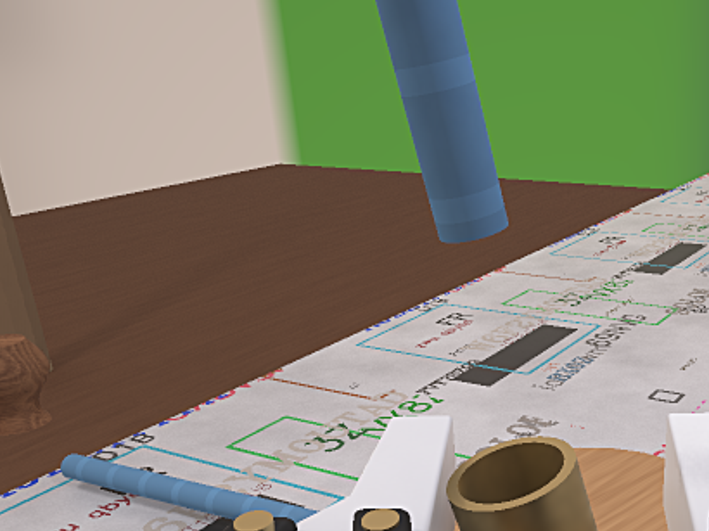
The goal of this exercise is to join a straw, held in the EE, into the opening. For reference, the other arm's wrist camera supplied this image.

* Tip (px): [473, 231]
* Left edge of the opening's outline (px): [457, 488]
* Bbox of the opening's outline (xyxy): [457, 442, 563, 503]
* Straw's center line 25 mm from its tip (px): [422, 26]
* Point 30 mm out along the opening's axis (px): [445, 275]
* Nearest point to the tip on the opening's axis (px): [437, 250]
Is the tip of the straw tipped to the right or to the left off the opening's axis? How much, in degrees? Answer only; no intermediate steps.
Left, 3 degrees
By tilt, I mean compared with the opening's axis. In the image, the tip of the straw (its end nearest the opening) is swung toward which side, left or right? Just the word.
left
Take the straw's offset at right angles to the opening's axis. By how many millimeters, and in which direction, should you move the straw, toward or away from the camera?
4.2 mm toward the camera
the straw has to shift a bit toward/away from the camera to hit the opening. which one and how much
toward, 4.2 mm
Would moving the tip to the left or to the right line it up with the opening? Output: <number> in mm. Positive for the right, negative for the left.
-5.2
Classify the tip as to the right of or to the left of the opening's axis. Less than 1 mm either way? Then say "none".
Right
